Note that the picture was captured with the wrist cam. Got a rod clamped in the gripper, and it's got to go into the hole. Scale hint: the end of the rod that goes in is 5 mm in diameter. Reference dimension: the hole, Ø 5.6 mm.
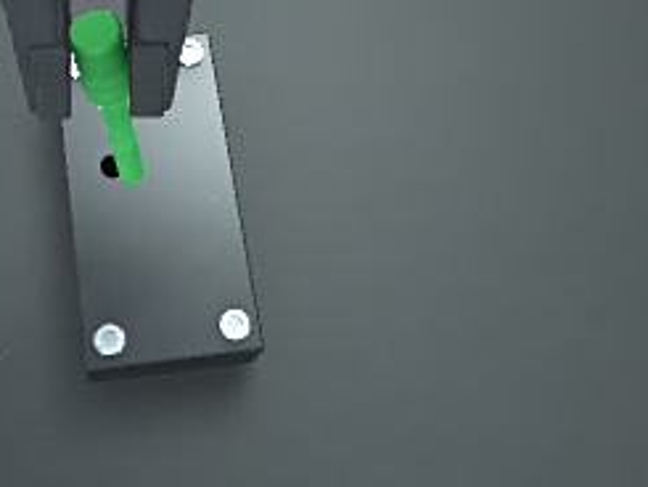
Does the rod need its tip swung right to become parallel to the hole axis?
No

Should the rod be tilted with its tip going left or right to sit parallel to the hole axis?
Left

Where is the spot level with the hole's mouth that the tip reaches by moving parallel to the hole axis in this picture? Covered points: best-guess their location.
(129, 211)

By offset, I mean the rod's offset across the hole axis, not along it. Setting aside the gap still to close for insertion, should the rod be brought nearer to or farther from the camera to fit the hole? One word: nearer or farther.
farther

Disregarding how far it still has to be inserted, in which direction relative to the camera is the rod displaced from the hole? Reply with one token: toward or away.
toward

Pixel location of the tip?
(131, 171)

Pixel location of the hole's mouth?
(112, 166)

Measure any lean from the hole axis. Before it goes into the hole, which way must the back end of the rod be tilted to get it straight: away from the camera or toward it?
The back end must be tilted 12° toward the camera.

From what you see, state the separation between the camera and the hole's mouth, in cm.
22.9 cm
